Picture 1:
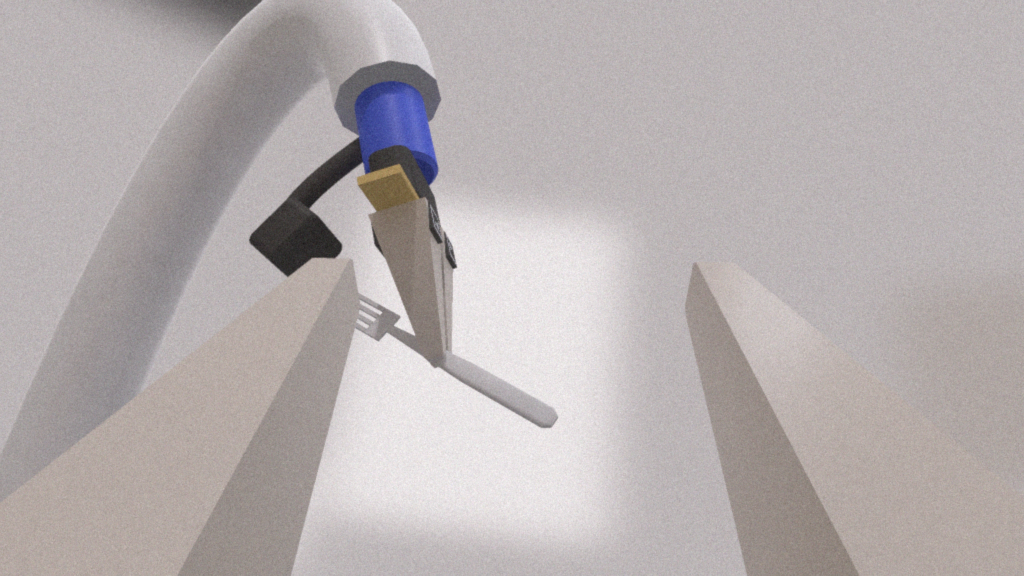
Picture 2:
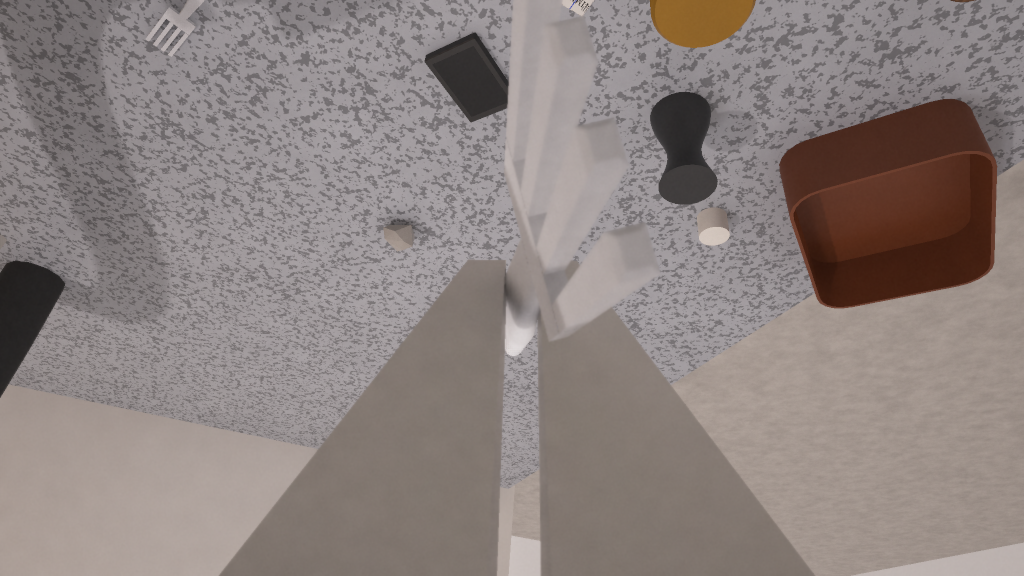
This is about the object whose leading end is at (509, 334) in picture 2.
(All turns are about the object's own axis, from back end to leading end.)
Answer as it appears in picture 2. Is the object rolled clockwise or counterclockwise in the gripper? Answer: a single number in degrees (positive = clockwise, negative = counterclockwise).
-15.3
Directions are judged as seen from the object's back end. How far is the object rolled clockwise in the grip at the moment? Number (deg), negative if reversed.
-15.3
